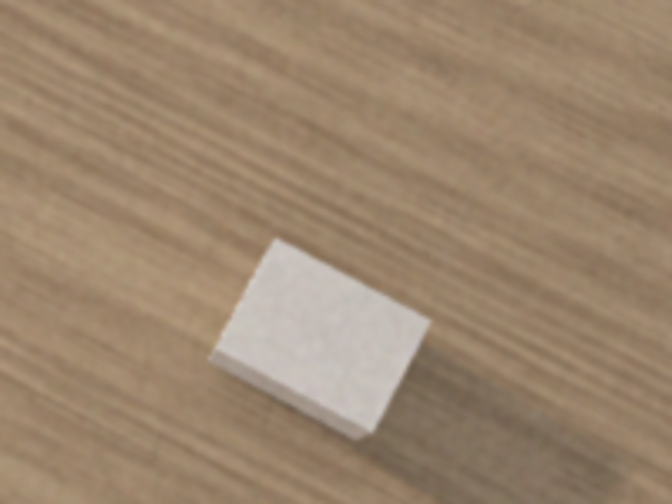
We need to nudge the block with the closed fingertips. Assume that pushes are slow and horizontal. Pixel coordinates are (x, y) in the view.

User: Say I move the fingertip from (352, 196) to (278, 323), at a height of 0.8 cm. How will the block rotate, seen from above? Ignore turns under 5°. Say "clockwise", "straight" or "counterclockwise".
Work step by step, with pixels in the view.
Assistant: In the view, it goes mostly down.
The center of mass is at (316, 341).
The push's line passes left of the center of mass.
Pushing down, left of the center of mass, turns it counterclockwise.
Answer: counterclockwise
